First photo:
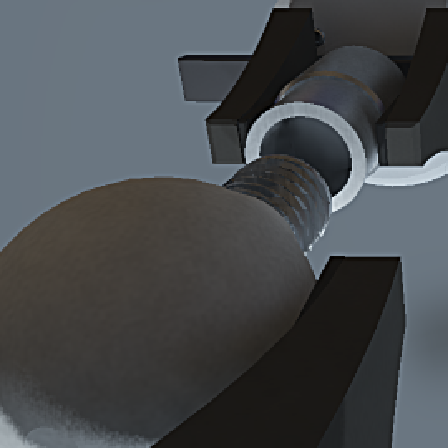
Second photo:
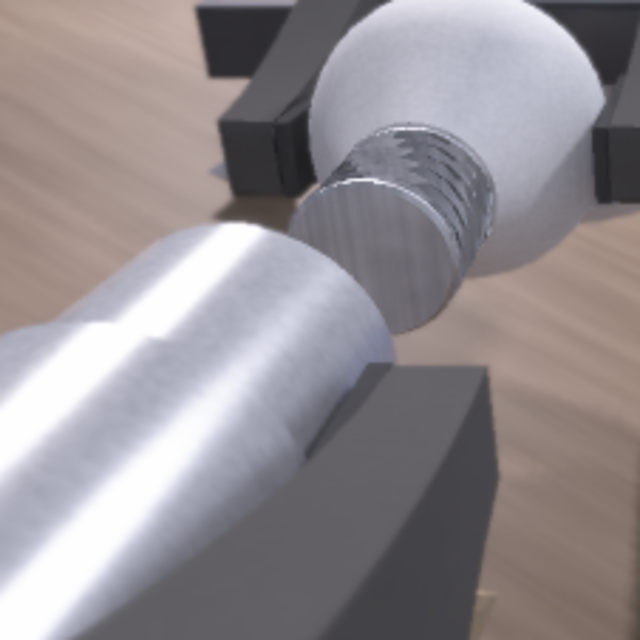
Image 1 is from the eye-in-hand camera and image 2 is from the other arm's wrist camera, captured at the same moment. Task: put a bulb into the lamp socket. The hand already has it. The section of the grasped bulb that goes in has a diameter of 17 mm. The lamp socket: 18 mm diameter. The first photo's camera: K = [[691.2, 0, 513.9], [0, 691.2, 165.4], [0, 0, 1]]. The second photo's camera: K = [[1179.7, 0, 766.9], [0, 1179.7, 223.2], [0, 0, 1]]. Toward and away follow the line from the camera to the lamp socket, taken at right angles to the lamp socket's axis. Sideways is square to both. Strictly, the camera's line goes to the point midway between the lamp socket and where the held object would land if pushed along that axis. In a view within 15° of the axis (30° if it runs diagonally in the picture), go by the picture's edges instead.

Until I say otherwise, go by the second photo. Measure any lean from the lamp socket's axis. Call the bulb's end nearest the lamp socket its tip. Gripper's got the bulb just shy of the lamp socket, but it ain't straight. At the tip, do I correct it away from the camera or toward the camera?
Away
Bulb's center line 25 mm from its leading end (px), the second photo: (437, 171)
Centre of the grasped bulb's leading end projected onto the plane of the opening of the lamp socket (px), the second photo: (284, 365)
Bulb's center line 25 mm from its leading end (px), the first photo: (214, 275)
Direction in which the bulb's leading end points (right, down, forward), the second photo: [0.01, 0.39, -0.92]
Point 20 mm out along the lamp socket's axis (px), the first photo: (270, 203)
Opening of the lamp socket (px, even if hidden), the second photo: (253, 359)
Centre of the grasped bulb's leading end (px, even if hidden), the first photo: (284, 199)
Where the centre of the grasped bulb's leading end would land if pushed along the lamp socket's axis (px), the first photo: (317, 158)
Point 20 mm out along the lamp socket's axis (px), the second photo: (347, 255)
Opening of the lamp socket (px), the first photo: (305, 160)
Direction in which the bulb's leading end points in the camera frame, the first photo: [0.07, -0.36, 0.93]
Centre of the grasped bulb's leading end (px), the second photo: (371, 262)
